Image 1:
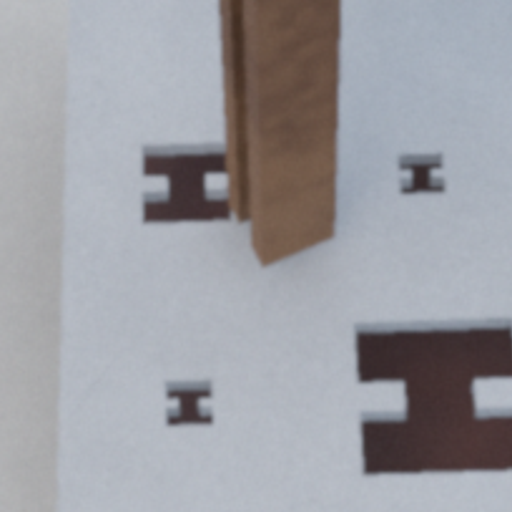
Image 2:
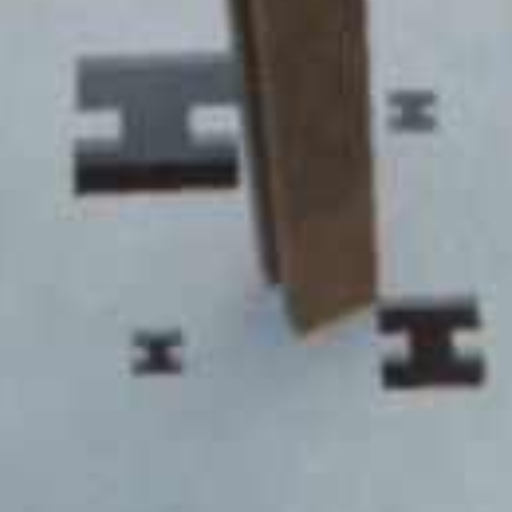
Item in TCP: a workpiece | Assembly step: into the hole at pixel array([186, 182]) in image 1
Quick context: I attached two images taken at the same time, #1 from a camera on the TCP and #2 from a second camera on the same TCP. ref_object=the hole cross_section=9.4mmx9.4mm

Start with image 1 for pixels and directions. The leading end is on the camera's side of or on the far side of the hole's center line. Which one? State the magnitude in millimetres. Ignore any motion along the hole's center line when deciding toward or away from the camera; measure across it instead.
Camera's side, 6.2 mm
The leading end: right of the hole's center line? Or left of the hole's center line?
Right
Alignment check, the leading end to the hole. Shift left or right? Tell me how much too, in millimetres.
Left, 9.5 mm
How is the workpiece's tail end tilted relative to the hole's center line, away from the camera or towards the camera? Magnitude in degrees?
Away, 1 degree
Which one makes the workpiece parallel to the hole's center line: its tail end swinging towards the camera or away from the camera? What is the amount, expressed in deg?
Towards, 1 degree
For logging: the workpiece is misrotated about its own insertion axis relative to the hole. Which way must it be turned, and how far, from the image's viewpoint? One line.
clockwise 24 degrees
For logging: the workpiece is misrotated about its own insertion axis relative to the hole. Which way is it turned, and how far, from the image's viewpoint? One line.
counterclockwise 24 degrees
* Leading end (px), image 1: [281, 220]
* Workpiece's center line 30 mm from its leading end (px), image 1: [279, 57]
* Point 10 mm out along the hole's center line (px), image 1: [179, 134]
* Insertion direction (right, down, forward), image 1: [0.08, 0.58, 0.81]
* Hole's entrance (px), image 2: [430, 341]
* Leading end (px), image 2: [318, 283]
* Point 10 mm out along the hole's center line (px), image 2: [433, 287]
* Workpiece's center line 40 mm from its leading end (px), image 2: [298, 46]
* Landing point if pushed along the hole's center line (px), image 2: [318, 290]
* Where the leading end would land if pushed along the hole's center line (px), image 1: [281, 226]
